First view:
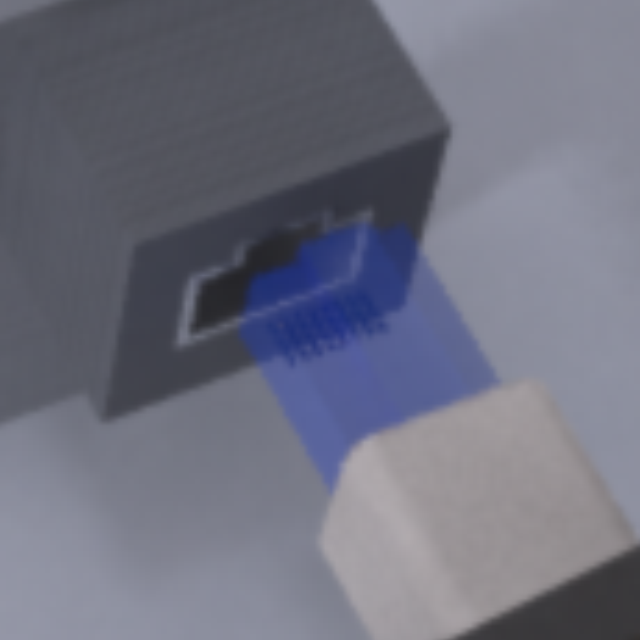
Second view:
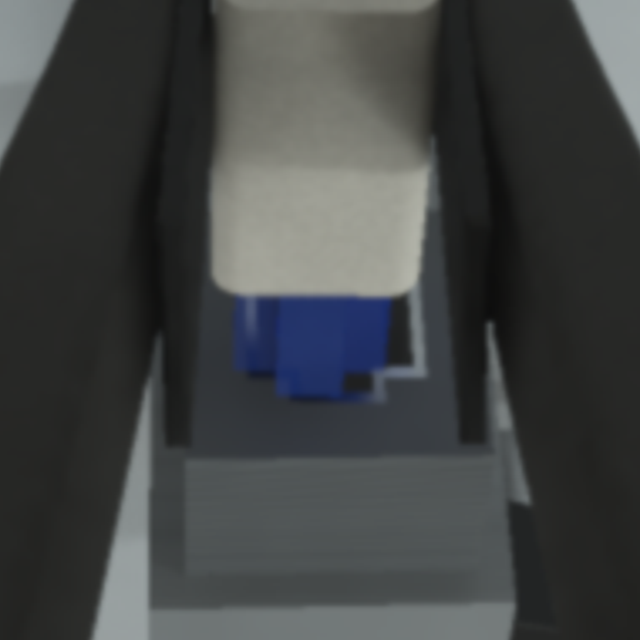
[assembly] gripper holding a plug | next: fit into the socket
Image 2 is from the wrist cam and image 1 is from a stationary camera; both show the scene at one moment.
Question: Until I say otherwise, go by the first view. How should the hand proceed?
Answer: Shift the plug 2.8 mm left and 1.1 mm away from the camera. Then push it straight in.
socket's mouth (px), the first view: [274, 278]
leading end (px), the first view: [319, 274]
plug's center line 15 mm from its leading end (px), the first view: [427, 457]
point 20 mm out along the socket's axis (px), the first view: [415, 522]
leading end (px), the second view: [308, 337]
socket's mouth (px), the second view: [334, 329]
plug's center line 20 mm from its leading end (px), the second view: [317, 180]
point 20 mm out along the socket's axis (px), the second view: [345, 175]
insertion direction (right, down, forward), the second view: [-0.05, 0.72, 0.70]
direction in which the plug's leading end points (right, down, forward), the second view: [-0.04, 0.72, 0.69]
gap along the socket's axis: 2.0 mm
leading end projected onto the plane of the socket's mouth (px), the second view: [308, 351]
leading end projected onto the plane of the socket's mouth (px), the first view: [306, 251]

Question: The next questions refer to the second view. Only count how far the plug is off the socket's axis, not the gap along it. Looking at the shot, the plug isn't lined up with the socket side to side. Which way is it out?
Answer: Left

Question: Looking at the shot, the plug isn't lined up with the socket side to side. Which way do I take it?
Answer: Right
